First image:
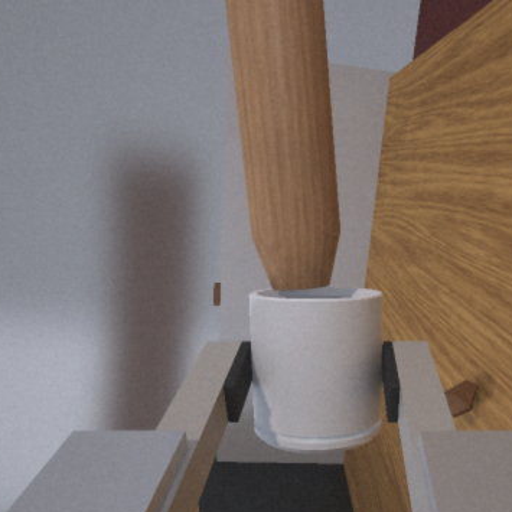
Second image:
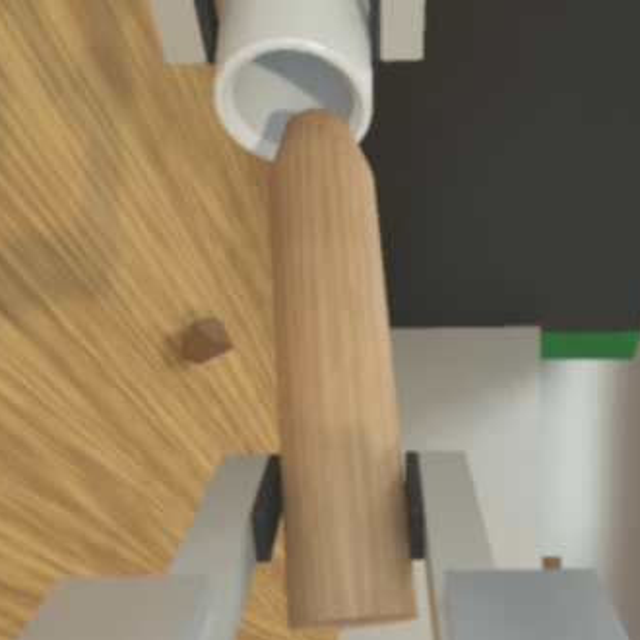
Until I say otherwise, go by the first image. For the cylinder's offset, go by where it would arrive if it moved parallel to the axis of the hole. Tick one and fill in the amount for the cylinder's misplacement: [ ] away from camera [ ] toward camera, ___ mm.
Away from camera, 6.4 mm

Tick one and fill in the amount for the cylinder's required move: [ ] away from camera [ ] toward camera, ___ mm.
Toward camera, 6.4 mm

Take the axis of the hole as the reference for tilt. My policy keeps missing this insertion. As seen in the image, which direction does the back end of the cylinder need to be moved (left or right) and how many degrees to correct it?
Right, 4 degrees

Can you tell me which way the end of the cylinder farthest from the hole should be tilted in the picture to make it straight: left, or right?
Right

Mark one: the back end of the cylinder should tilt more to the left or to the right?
right

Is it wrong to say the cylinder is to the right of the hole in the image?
Yes

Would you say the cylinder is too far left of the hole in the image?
Yes

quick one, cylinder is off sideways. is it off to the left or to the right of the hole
to the left
